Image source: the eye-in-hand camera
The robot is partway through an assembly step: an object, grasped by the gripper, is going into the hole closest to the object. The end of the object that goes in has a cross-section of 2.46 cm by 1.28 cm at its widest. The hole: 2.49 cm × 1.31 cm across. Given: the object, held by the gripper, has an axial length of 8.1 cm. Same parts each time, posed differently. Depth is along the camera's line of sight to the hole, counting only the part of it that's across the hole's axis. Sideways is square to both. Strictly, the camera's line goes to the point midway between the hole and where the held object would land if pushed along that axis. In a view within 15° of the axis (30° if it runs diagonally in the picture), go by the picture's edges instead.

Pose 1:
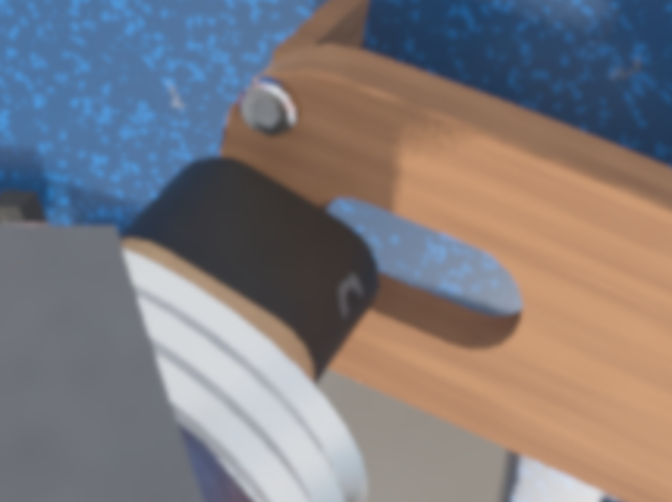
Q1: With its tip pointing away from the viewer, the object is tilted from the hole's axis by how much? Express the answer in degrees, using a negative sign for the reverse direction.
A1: -2.2
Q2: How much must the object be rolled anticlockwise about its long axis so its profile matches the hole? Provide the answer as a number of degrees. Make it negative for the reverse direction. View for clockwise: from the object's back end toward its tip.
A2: +12.6
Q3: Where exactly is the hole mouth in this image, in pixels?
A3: (409, 275)
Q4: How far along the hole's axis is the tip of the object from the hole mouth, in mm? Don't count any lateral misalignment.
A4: 1.8 mm

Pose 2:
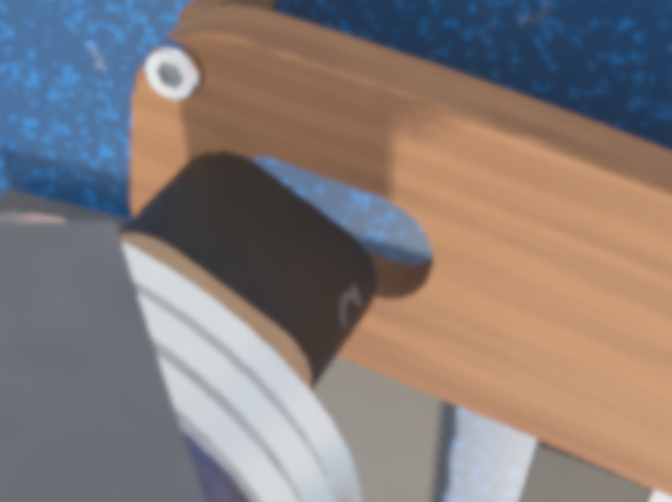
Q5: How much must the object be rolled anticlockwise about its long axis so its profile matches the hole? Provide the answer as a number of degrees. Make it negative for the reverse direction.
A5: +19.9
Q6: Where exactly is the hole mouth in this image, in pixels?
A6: (321, 228)
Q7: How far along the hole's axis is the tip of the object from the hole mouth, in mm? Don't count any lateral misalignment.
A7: 1.8 mm

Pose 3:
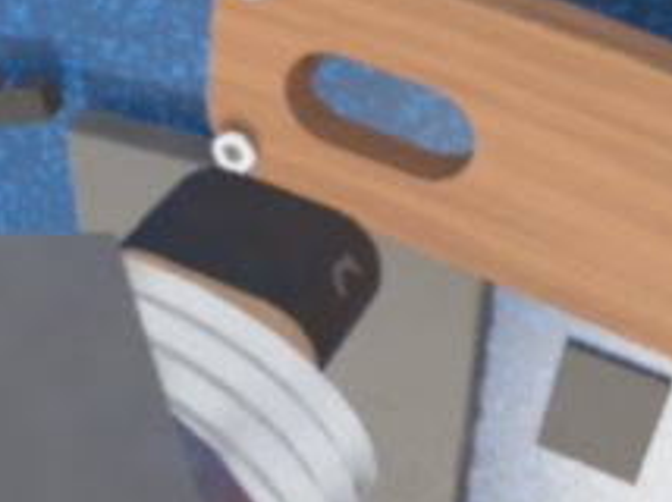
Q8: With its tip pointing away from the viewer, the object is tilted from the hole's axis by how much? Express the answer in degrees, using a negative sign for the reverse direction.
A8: 0.0
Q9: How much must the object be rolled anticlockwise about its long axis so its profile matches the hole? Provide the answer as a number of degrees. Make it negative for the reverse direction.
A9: 0.0
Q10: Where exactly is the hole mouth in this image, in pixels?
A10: (377, 116)
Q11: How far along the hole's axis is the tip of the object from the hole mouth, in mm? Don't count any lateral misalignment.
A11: 26.3 mm

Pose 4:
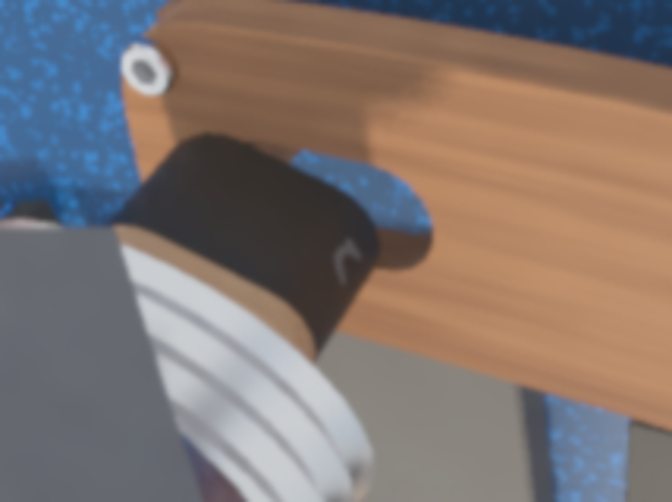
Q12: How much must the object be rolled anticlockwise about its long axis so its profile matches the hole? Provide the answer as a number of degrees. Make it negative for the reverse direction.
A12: +19.9
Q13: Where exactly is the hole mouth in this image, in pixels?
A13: (321, 206)
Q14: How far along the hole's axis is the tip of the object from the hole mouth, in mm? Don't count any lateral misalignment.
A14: 0.7 mm
